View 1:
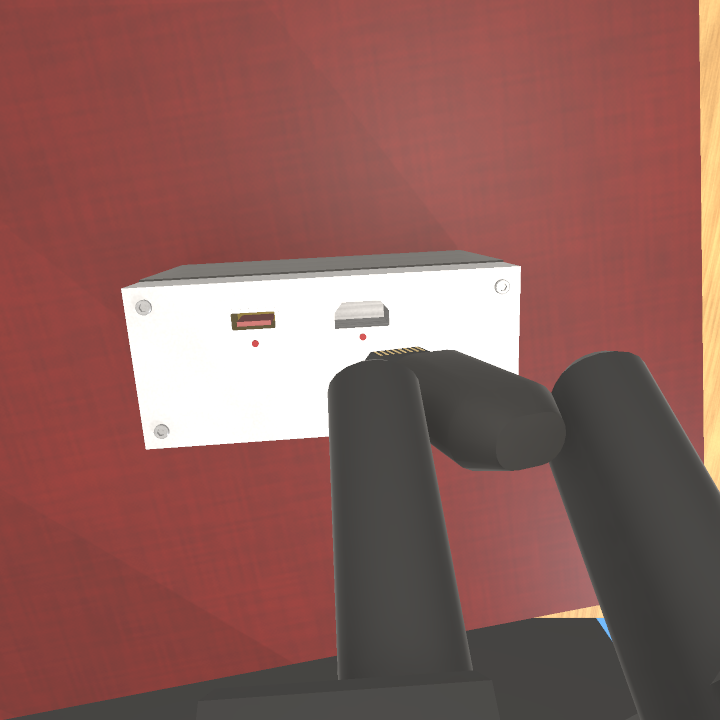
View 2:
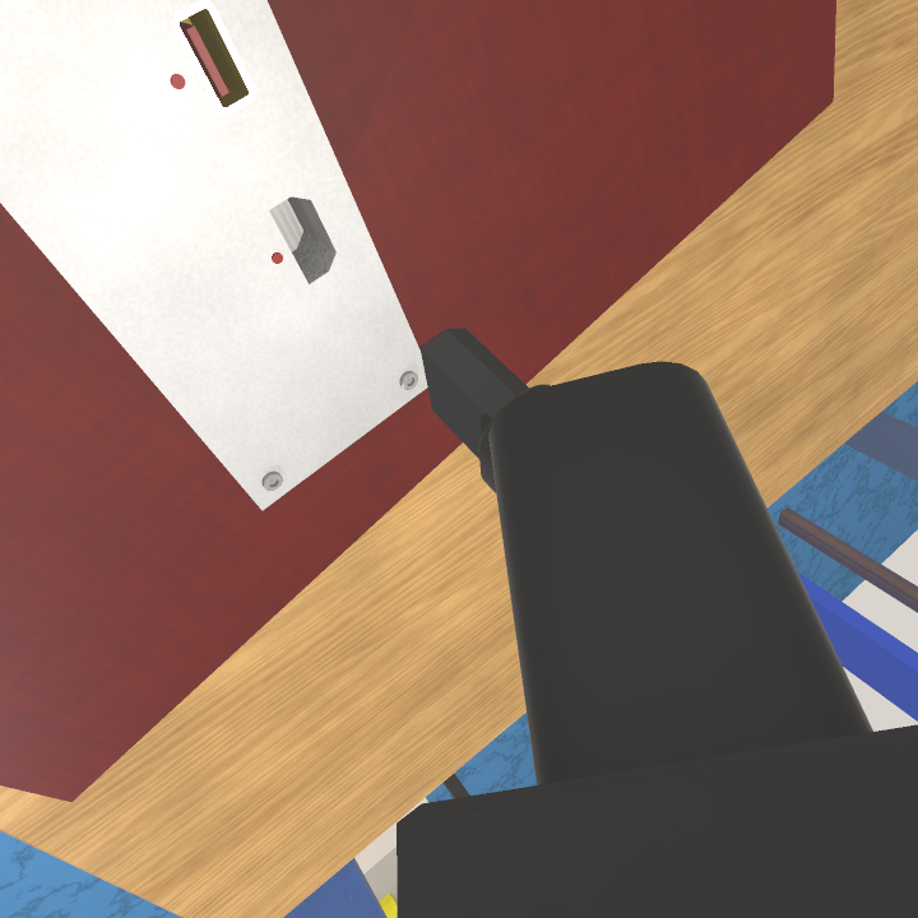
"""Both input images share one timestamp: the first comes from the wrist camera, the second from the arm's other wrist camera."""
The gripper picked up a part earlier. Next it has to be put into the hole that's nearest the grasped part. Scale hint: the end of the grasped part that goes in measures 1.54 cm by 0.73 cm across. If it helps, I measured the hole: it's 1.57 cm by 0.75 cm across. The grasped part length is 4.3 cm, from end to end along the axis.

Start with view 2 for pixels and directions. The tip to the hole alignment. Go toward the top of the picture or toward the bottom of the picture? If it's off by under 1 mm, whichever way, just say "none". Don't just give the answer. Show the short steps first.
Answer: Tip at (446,365), hole at (307,238)
Gap along the axis ≈ 46.3 mm
Pushed straight in, it lands at (302,261)
Its miss has a component of 21.6 px toward the bottom of the picture
Scale that way ≈ 5.44 px/mm
Offset = 21.6 / 5.44 = 4.0 mm
So: up
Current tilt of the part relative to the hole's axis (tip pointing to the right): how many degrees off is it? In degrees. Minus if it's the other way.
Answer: -6
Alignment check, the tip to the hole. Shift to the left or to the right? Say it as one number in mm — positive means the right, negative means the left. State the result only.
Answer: 1.6
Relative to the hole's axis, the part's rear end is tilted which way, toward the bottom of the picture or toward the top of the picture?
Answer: down
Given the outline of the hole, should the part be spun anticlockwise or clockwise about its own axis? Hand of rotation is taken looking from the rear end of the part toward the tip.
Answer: anticlockwise
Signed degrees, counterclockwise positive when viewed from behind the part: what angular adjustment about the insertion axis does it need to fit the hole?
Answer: +2
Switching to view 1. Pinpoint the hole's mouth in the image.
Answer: (361,314)
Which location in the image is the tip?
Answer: (394,366)
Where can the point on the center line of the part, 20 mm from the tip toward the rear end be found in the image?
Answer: (444,393)
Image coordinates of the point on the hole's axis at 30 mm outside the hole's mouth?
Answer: (371,336)
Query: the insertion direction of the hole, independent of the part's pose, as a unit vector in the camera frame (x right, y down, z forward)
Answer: [-0.07, -0.24, 0.97]
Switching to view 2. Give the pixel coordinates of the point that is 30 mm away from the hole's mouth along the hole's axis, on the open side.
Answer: (393,295)
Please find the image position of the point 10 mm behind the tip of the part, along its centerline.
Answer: (493,411)
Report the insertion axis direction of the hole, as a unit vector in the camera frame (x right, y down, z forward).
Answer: [-0.57, -0.49, 0.66]
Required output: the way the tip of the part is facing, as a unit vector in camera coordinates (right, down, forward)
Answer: [-0.63, -0.66, 0.40]
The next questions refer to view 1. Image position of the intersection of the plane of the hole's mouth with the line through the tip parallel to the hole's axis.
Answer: (373,323)
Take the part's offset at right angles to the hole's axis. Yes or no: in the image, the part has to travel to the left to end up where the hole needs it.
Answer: Yes
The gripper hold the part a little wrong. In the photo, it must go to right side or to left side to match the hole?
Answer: Left side
